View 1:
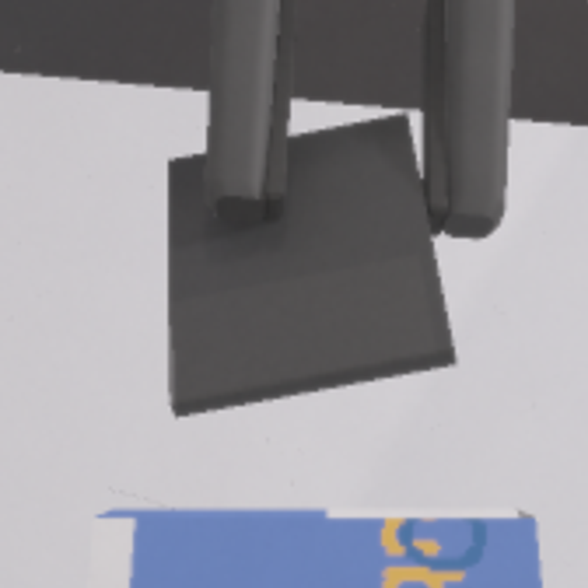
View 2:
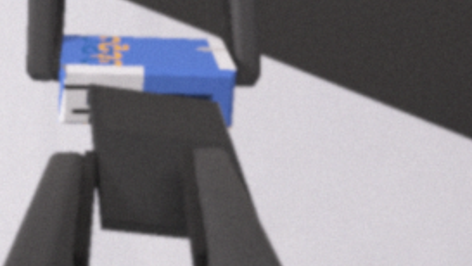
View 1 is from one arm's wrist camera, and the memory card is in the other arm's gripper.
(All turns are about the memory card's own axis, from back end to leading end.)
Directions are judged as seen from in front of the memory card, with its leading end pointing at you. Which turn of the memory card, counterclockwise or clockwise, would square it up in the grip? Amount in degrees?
15.6 degrees clockwise

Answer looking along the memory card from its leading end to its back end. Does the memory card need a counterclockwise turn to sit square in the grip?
no
